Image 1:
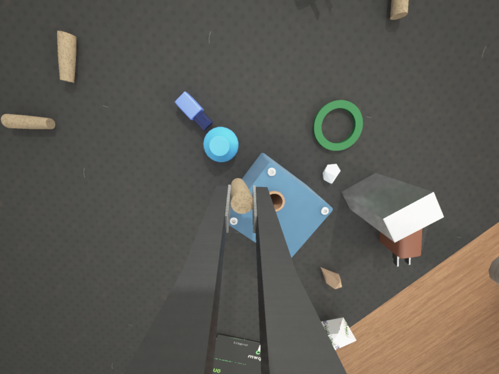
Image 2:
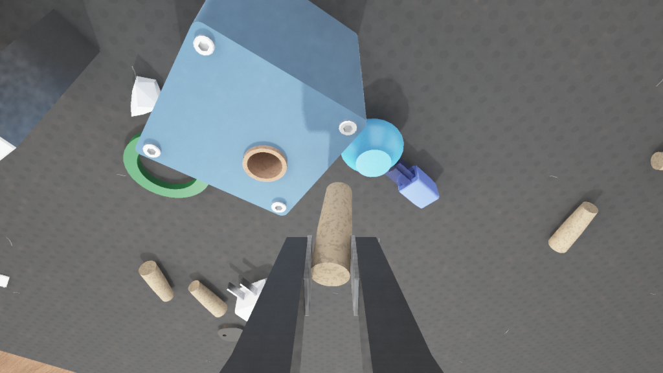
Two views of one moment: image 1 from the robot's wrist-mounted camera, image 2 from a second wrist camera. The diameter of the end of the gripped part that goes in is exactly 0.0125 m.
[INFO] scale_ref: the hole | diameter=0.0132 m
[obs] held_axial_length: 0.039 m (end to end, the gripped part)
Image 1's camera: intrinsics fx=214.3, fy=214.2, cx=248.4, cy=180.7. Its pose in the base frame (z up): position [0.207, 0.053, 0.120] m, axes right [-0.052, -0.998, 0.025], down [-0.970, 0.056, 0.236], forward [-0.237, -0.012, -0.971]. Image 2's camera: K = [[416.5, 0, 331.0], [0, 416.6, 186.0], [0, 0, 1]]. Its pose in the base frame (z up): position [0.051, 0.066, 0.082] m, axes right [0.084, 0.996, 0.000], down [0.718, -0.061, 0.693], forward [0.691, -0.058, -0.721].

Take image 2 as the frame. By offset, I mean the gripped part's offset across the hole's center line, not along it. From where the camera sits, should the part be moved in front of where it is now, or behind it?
in front
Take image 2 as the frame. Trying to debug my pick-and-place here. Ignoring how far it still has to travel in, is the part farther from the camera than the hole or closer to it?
Farther
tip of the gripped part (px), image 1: (237, 184)
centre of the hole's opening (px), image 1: (274, 201)
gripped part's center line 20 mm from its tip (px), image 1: (239, 192)
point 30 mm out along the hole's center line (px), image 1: (280, 217)
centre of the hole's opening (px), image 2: (264, 165)
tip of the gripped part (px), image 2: (339, 191)
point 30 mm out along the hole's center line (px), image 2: (254, 226)
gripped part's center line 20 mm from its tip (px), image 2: (334, 229)
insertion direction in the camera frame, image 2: [0.00, -0.69, 0.72]
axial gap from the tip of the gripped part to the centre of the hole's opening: 0.6 mm
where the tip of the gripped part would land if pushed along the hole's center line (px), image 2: (339, 190)
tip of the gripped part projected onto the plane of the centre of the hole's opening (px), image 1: (238, 184)
